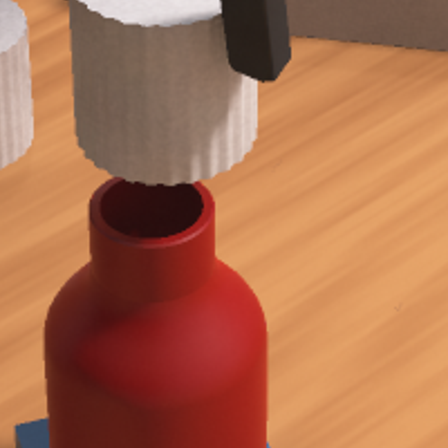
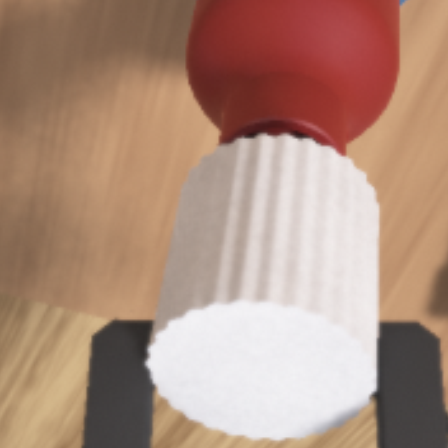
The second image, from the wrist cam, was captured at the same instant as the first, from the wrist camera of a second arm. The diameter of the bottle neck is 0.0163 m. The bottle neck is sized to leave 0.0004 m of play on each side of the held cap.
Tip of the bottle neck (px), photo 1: (151, 205)
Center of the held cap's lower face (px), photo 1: (166, 129)
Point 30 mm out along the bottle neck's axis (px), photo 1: (145, 10)
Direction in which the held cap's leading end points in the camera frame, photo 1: [0.02, 0.85, 0.53]
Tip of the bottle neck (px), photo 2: (279, 169)
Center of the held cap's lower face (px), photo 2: (278, 211)
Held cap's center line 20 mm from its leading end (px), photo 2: (263, 348)
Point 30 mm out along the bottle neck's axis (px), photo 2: (258, 362)
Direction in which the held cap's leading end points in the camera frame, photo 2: [0.11, -0.74, 0.66]
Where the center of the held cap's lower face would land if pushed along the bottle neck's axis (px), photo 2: (284, 151)
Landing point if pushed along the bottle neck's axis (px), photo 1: (167, 194)
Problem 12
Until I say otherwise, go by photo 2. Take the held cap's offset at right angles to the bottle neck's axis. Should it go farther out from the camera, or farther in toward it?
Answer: Farther out from the camera, 3.0 mm.
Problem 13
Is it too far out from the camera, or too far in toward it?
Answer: Too far in toward the camera, 3.0 mm.
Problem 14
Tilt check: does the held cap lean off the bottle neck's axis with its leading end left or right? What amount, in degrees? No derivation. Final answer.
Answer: 0°
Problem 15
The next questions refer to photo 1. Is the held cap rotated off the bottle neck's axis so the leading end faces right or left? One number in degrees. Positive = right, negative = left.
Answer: 0
